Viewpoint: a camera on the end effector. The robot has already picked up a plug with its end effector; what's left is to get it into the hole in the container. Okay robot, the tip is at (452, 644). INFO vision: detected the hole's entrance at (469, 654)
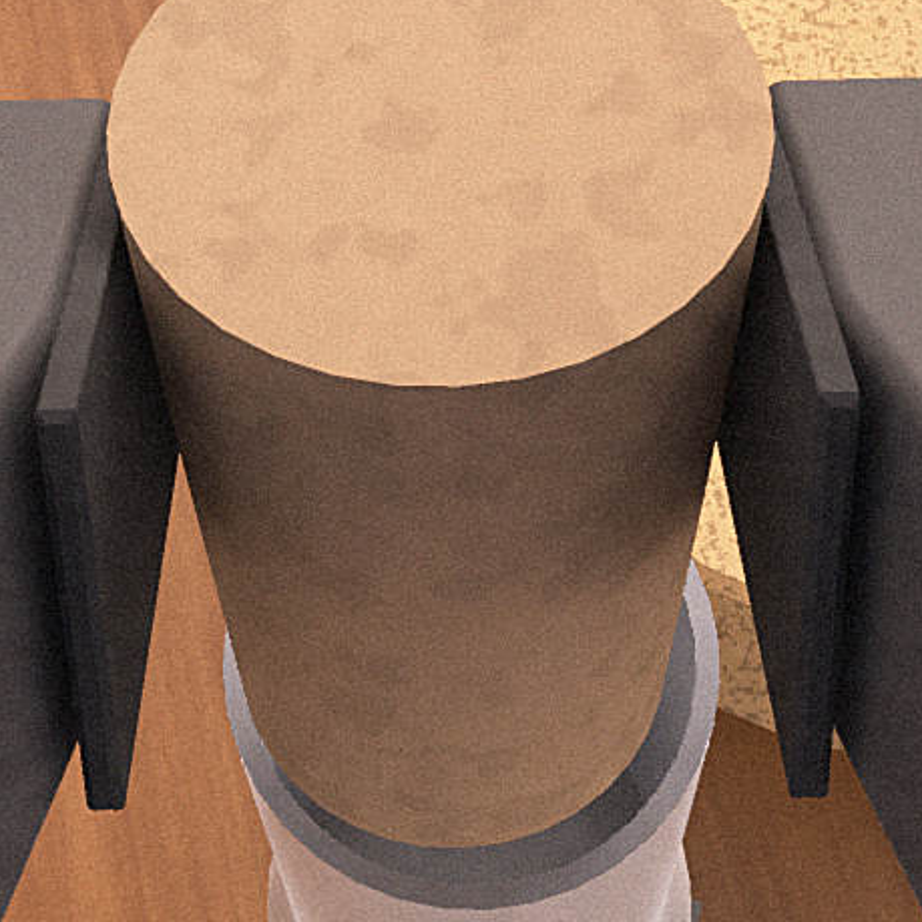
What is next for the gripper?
Swing the plug's top 9° towards the camera, pivoting on its tip. Shift the plug 1.0 mm right and 1.8 mm away from the camera. Then push it straight in.
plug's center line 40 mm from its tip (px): (440, 190)
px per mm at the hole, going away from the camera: 16.2
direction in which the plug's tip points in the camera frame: [0.04, 0.66, 0.75]
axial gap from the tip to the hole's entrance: 7.0 mm
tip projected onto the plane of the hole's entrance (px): (454, 683)
